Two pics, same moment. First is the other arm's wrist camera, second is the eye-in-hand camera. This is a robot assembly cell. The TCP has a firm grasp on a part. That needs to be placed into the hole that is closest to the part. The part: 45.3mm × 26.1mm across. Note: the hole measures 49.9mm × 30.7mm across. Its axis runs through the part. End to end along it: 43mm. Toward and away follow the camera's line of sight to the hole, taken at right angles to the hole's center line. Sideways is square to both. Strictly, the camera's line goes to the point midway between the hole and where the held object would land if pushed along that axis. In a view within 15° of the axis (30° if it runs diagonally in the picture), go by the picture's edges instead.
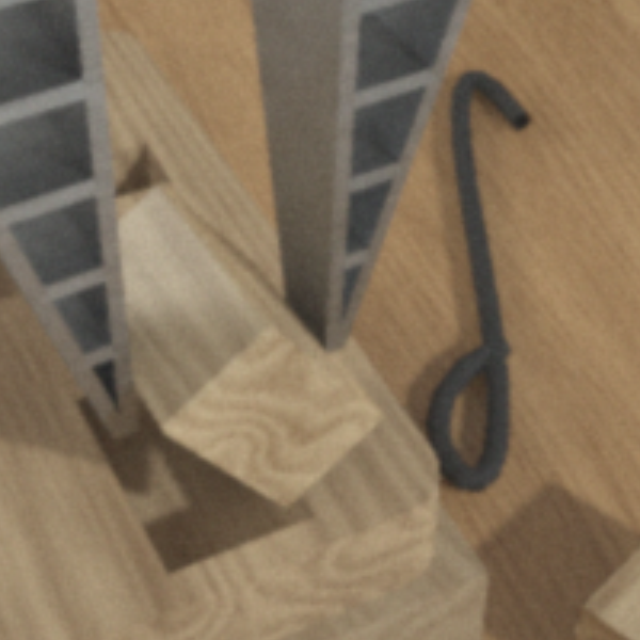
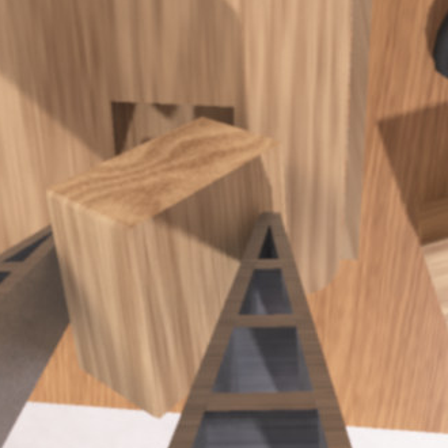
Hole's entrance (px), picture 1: [191, 456]
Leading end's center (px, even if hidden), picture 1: [281, 390]
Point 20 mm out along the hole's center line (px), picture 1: [184, 388]
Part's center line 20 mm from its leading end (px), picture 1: [228, 351]
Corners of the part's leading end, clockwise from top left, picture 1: [189, 364], [274, 284], [381, 418], [289, 504]
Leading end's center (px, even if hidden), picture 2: [248, 208]
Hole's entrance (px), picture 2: [177, 190]
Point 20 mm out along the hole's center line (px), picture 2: [153, 234]
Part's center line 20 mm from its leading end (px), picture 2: [188, 249]
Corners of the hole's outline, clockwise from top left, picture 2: [110, 101], [233, 106], [237, 271], [125, 267]
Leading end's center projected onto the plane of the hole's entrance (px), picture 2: [254, 190]
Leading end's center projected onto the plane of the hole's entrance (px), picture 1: [282, 419]
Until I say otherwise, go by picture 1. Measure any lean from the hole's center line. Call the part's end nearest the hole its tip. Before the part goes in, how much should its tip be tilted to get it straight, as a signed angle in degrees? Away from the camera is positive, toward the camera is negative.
-15°
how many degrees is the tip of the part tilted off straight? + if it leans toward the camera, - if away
-15°
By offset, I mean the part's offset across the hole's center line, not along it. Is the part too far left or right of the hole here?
right
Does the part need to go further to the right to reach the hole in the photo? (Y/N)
N
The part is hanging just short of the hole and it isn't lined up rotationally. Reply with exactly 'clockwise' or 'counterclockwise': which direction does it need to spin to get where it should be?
clockwise
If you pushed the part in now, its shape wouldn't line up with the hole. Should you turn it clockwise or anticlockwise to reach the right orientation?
Turn it clockwise.
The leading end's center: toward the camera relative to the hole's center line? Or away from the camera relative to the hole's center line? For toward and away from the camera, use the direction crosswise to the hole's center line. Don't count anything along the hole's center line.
Away
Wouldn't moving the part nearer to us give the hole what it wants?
Yes
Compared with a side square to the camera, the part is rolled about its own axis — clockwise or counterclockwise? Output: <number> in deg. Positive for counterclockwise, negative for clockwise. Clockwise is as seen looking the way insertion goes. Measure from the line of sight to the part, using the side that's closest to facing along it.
-13
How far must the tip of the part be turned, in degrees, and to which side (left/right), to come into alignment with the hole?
30 degrees, left
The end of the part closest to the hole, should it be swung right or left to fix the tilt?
It should be swung left.
